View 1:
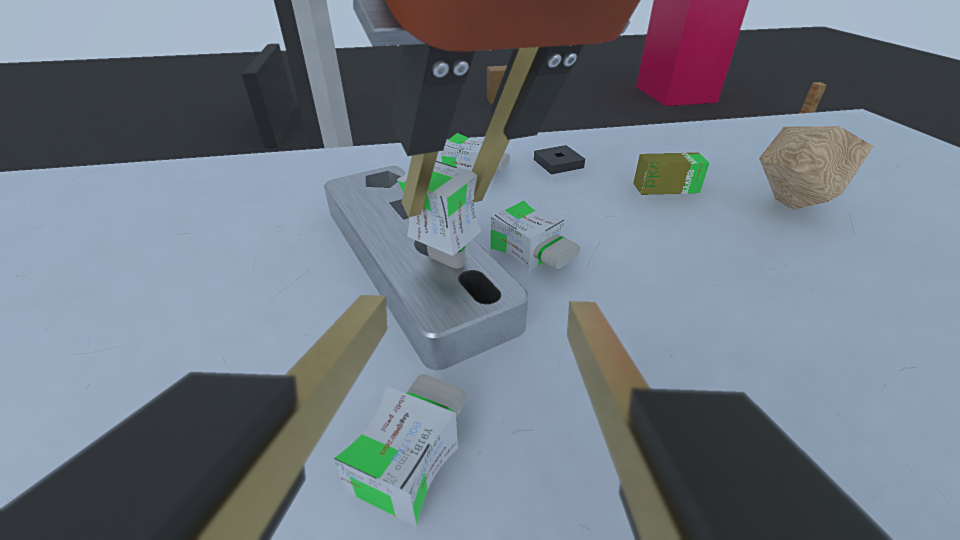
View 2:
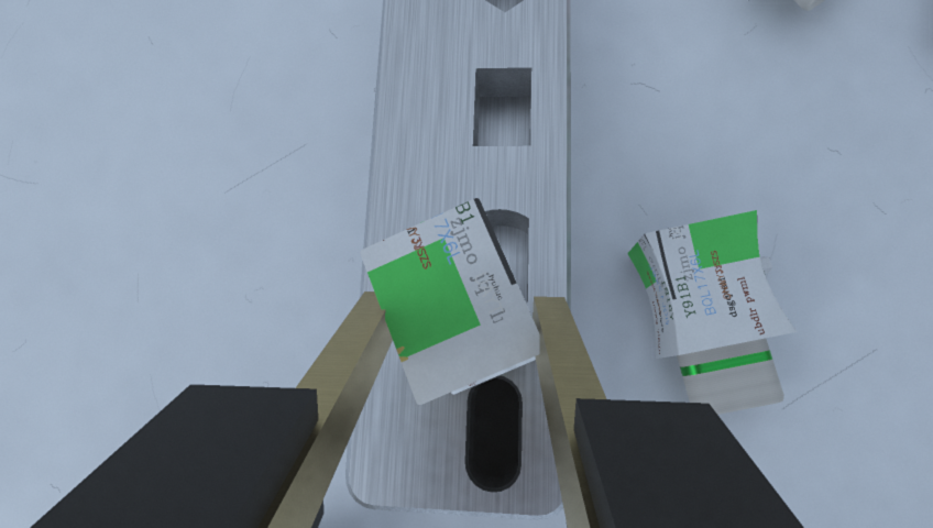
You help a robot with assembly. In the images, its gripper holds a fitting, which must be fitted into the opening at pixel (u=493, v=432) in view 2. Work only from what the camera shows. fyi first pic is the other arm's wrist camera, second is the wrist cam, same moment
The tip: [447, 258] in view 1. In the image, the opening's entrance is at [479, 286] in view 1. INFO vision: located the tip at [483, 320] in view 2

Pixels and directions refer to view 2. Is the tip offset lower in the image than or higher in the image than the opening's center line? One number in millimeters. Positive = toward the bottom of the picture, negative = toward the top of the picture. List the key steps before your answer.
Tip at [483, 320], opening at [493, 432]
Gap along the axis ≈ 0.7 mm
Pushed straight in, it lands at [483, 320]
Its miss has a component of 112.0 px toward the top of the picture
Scale that way ≈ 3.3 px/mm
Offset = 112.0 / 3.3 = 33.9 mm
=> -33.9

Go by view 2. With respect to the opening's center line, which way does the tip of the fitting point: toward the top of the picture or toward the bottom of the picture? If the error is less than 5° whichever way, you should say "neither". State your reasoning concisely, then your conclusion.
Tip at [483, 320]
50 mm back along its center line: [455, 303]
If it were straight, that would be at [469, 296]
The difference has a component of 6.5 px toward the bottom of the picture
At about 4.41 px/mm, that's 6.5 / 4.41 = 1.5 mm
Its back end leans asin(1.5 / 50) = 2° that way, so its tip points toward the top of the picture
=> neither

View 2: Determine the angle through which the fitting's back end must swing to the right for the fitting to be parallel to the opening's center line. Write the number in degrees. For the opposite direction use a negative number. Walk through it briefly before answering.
Tip at [483, 320]
50 mm back along its center line: [455, 303]
If it were straight, that would be at [469, 296]
The difference has a component of 13.9 px to the left
At about 4.42 px/mm, that's 13.9 / 4.42 = 3.1 mm
Its back end leans asin(3.1 / 50) = 4° that way, so its tip points to the right
=> +4

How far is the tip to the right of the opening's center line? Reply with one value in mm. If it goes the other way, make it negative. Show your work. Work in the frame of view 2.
Tip at [483, 320], opening at [493, 432]
Gap along the axis ≈ 0.7 mm
Pushed straight in, it lands at [483, 320]
Its miss has a component of 9.1 px to the left
Scale that way ≈ 3.23 px/mm
Offset = 9.1 / 3.23 = 2.8 mm
=> -2.8

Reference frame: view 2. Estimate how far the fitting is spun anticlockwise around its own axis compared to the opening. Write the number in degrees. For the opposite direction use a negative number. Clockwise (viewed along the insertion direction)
+25

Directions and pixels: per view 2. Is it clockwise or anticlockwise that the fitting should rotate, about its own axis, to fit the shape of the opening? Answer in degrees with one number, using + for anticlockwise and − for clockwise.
-25

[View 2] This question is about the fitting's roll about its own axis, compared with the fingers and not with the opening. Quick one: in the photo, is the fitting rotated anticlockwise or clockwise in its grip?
It's rotated anticlockwise in its grip.
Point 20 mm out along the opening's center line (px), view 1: [479, 259]
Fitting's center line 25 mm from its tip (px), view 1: [443, 226]
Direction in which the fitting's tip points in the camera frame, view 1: [0.04, 0.75, 0.66]
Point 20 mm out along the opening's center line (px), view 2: [490, 439]
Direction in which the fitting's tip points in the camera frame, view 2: [0.16, 0.18, 0.97]
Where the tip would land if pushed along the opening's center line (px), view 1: [447, 259]

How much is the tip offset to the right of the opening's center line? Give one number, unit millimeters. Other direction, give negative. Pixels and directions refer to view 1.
-19.1

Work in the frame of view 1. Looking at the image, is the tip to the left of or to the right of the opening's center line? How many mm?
19.1 mm left
